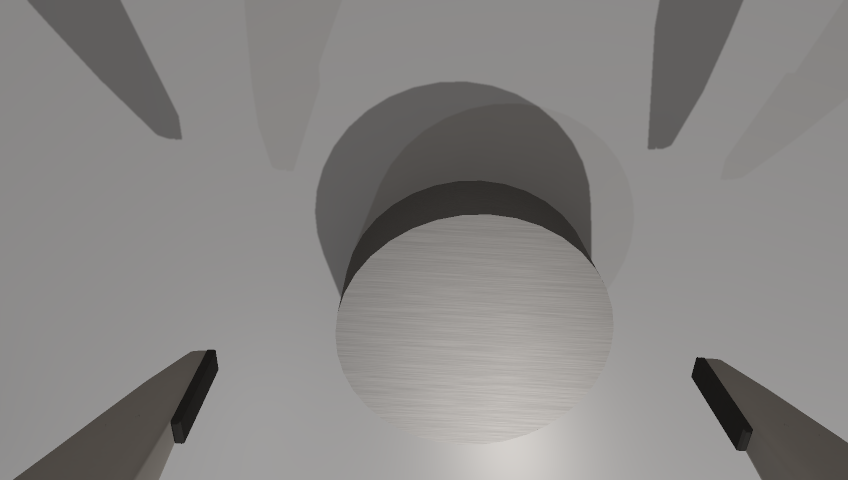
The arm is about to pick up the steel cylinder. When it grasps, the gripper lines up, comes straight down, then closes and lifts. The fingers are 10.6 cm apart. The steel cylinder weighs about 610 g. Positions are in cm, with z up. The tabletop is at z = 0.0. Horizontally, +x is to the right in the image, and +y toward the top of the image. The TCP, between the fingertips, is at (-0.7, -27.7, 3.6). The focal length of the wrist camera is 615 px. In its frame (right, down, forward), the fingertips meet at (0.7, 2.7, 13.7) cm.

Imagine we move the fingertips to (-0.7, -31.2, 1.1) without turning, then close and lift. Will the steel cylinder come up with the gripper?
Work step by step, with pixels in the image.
Open fingertips: (262, 404) and (632, 410)
Their height above the table: 1.1 cm
Way in: clear.
The fingers overlap it by 1.1 cm from their tips.
They meet a corner or a slope.
That's too steep for friction to hold.
Answer: No

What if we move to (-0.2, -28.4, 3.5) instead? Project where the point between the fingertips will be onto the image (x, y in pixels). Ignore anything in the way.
(480, 385)

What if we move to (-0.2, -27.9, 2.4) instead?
(477, 340)

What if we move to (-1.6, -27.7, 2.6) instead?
(416, 337)
